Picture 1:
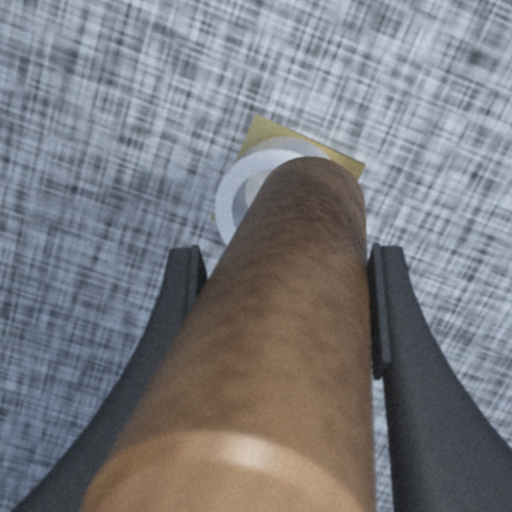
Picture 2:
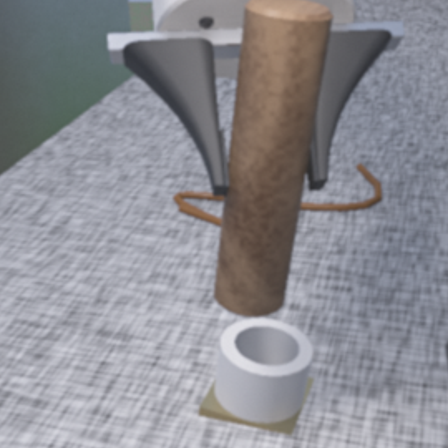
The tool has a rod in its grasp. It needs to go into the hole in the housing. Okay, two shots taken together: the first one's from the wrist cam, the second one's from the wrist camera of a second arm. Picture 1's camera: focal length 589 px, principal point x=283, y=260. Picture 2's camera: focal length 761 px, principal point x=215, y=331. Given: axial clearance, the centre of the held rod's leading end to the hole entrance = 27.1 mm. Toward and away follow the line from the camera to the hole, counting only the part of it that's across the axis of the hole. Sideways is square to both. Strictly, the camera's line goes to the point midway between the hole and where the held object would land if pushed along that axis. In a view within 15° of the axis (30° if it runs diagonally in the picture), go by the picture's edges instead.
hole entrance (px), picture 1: x=276, y=213
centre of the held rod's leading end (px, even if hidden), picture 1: x=311, y=208
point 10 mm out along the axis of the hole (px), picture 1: x=271, y=222
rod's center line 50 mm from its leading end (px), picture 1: x=288, y=299
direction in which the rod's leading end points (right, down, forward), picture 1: [0.12, -0.38, 0.92]
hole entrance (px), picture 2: x=267, y=345
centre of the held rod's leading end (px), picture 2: x=248, y=300
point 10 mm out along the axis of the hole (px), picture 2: x=270, y=324
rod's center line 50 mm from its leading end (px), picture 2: x=266, y=170
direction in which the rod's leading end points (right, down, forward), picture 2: [-0.10, 0.83, 0.55]
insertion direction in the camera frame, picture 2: [-0.10, 0.80, 0.59]
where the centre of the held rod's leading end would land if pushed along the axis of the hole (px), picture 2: x=239, y=358
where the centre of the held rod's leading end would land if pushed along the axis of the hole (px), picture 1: x=317, y=183

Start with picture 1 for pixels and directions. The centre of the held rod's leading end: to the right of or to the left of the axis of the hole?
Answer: right

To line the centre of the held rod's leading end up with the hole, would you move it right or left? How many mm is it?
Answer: left, 8.1 mm

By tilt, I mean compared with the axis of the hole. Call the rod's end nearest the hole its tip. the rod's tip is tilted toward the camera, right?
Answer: yes

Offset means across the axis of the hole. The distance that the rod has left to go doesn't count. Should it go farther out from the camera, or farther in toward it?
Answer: Farther out from the camera, 12.7 mm.

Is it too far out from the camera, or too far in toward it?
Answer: Too far in toward the camera, 12.7 mm.
